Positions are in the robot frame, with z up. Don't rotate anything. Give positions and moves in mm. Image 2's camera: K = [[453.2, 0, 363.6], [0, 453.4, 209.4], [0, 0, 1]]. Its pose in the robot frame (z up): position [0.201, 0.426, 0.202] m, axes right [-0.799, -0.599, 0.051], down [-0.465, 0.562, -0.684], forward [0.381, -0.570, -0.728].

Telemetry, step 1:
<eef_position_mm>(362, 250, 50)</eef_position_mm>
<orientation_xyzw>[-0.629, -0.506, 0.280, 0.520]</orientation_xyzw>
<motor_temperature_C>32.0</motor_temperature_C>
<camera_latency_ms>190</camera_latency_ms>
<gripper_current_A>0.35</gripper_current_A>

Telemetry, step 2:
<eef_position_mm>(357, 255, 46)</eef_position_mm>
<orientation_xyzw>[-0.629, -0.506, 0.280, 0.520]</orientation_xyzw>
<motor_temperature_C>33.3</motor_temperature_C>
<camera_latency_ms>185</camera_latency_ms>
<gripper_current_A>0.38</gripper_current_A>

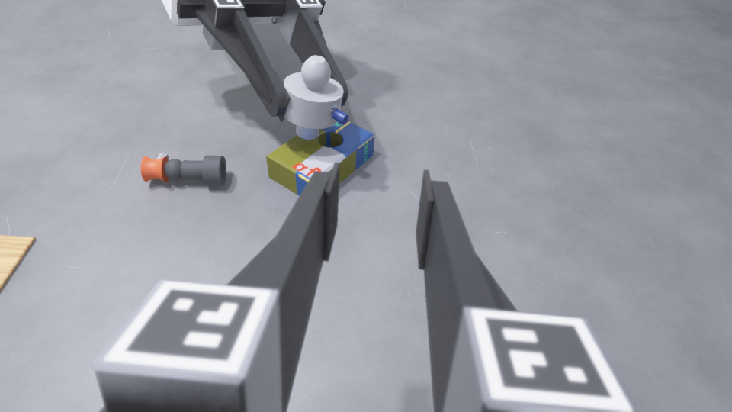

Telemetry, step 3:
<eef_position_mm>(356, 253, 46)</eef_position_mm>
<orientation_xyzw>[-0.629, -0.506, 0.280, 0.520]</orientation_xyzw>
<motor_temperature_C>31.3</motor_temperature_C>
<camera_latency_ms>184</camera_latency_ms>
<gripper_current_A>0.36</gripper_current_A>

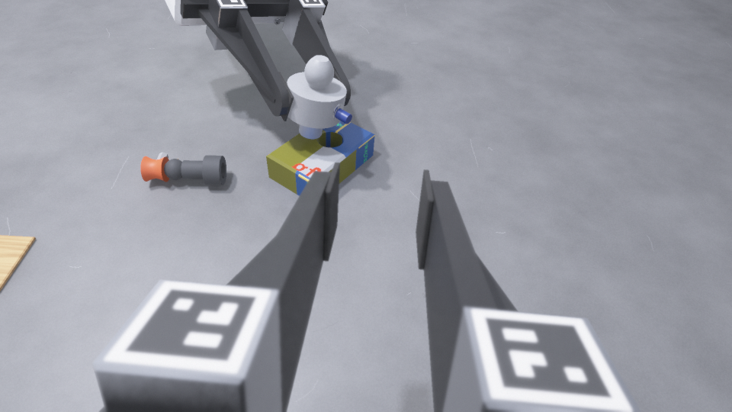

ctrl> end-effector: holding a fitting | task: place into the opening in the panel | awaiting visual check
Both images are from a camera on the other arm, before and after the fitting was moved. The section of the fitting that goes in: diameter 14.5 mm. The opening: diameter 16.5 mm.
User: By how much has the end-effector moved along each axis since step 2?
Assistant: (-1, -2, 0)
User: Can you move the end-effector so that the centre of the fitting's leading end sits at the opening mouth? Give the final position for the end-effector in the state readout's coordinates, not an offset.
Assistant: (348, 243, 40)
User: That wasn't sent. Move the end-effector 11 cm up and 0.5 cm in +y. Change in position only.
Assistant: (0, 5, 110)
